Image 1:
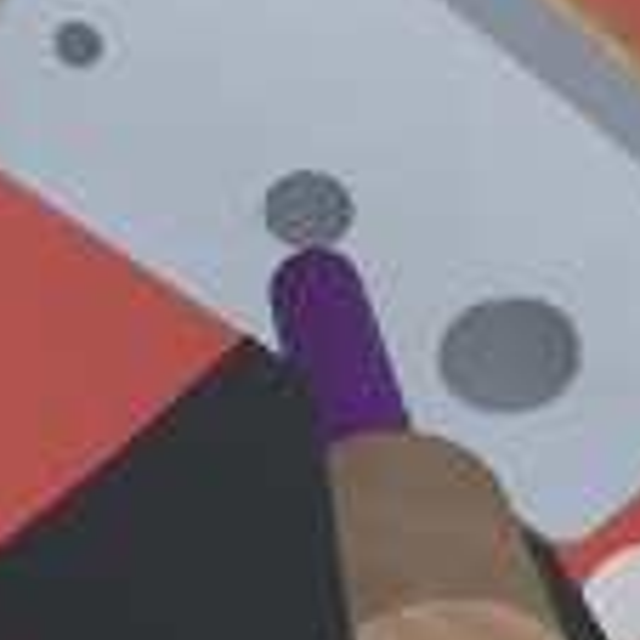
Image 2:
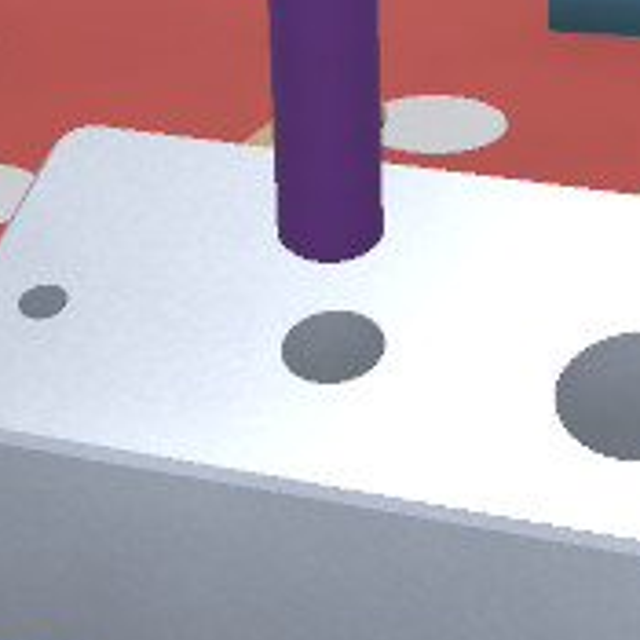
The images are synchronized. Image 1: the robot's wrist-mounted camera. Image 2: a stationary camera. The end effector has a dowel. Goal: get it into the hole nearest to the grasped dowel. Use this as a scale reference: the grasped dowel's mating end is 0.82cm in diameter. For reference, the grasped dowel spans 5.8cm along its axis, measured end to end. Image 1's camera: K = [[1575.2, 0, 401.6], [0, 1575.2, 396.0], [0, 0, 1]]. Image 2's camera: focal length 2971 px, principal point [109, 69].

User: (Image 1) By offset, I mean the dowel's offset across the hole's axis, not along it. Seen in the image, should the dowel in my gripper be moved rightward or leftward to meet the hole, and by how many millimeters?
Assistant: Leftward, 1 mm
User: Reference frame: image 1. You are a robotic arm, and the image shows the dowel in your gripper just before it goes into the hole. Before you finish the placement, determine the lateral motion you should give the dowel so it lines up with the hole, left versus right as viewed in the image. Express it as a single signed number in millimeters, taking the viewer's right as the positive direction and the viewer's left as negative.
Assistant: -1 mm
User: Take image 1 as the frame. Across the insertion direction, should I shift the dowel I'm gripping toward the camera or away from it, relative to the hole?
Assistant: I should shift it toward the camera.
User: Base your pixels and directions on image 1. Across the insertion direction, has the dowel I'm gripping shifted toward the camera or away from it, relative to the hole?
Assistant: It has shifted away from the camera.
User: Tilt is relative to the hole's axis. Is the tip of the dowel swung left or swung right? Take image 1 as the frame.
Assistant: It's swung left.
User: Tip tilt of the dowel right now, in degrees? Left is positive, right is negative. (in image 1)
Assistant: +8°
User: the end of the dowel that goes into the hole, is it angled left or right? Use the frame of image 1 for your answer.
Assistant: left
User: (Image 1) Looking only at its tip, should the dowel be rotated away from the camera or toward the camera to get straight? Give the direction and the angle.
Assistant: Toward the camera, 8°
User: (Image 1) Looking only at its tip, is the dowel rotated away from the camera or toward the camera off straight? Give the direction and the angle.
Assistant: Away from the camera, 8°
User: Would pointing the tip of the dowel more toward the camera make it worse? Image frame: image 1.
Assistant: No
